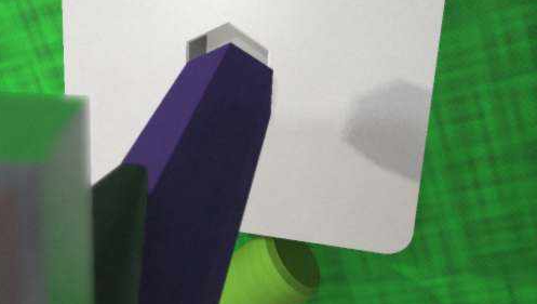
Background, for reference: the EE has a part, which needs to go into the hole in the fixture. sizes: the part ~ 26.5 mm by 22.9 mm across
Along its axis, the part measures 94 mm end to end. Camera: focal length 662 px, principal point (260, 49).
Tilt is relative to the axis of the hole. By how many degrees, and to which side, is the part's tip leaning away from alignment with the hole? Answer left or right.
3 degrees, left
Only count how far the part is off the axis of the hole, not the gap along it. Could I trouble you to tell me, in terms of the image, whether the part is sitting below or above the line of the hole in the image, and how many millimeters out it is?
Above, 0.8 mm
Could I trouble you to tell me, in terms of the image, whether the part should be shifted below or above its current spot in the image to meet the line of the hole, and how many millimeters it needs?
Below, 0.8 mm
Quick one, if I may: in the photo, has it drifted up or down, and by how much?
Up, 0.8 mm
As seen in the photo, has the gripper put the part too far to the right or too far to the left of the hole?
It has put it too far to the right.
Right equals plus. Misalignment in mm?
5.1 mm
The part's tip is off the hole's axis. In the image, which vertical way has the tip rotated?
Up
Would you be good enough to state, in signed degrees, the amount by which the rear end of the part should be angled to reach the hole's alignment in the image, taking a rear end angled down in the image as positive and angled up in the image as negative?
-4°
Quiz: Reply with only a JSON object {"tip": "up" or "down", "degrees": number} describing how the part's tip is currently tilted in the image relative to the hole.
{"tip": "up", "degrees": 4}
